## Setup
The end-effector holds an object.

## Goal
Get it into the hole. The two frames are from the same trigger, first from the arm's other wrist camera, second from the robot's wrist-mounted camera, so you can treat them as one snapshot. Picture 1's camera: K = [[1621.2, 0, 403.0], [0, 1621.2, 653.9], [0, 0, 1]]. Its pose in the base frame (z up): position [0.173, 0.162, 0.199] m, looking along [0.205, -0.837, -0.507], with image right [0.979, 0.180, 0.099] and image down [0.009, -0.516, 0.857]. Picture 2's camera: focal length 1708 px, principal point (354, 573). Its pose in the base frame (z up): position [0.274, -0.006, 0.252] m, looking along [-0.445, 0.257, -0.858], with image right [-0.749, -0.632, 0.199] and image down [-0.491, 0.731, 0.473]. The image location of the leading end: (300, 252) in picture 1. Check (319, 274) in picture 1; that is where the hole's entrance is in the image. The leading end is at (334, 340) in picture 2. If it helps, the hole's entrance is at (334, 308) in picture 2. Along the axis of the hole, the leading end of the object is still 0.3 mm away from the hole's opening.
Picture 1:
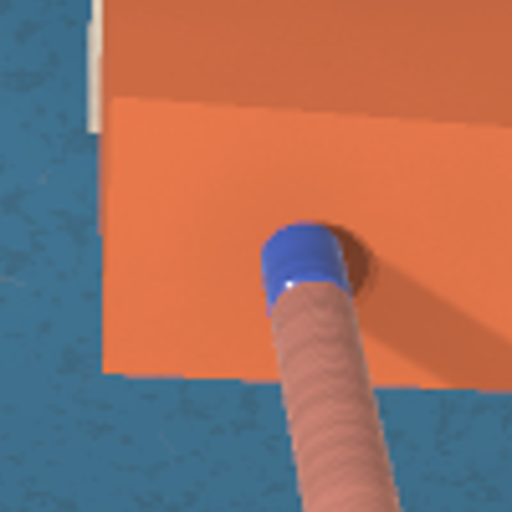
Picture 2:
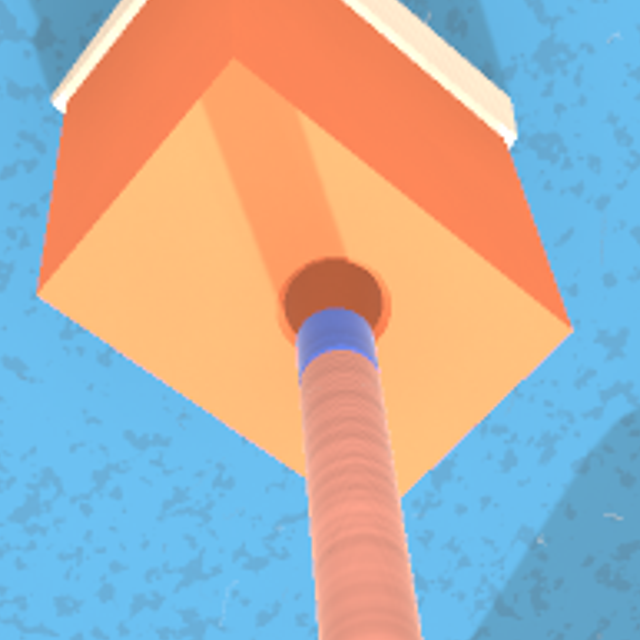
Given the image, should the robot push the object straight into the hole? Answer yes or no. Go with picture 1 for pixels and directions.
No. Move the object 1.8 mm right and 3.6 mm farther from the camera. Then guide it straight in.

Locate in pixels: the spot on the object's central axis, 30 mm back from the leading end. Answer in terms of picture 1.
(335, 428)

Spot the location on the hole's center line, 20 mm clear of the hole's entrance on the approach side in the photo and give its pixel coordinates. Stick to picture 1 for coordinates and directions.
(337, 383)

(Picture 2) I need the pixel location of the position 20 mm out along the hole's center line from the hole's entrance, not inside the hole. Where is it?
(346, 398)

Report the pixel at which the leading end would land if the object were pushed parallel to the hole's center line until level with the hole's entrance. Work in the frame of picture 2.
(334, 338)

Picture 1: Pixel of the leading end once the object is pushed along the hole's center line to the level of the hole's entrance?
(299, 250)
